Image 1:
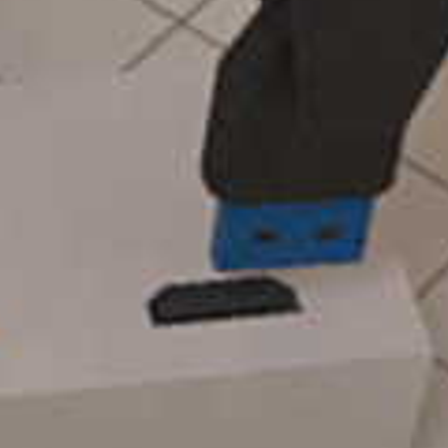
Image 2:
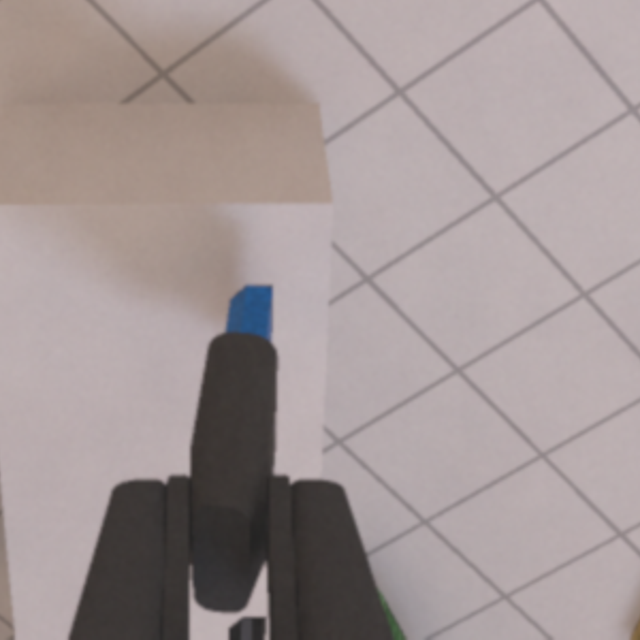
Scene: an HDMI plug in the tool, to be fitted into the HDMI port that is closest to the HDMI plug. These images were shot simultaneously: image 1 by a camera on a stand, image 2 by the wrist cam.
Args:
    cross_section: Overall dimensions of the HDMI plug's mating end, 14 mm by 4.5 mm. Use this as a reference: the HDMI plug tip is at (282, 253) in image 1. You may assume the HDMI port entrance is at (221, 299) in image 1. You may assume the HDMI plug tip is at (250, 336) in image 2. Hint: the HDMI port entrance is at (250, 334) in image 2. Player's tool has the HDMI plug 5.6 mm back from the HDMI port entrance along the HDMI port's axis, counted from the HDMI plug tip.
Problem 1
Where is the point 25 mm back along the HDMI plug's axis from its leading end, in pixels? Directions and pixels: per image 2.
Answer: (224, 535)
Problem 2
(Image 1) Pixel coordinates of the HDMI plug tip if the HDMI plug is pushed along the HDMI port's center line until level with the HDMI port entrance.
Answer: (273, 293)
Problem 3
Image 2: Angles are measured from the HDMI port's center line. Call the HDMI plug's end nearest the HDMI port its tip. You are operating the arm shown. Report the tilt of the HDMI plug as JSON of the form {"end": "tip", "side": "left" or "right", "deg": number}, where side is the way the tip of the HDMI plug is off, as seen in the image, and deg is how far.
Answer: {"end": "tip", "side": "right", "deg": 7}
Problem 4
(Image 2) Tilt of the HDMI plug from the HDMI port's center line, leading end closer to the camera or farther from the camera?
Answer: Farther
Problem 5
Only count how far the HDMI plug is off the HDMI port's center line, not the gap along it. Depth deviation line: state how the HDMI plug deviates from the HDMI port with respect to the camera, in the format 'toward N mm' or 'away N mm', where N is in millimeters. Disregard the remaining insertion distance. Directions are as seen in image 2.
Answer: toward 5 mm
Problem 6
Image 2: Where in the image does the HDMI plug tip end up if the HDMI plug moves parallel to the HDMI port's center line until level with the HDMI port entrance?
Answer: (249, 299)
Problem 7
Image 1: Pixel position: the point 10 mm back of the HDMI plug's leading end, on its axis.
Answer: (298, 170)
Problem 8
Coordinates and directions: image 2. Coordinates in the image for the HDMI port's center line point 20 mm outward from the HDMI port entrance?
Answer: (256, 484)
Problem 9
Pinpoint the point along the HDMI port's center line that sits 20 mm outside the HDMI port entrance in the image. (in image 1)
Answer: (251, 153)
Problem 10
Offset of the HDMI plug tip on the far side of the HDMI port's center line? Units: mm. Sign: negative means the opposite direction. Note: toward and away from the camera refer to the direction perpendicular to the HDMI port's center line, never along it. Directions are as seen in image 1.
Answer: +2
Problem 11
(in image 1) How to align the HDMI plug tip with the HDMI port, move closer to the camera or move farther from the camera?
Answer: Closer
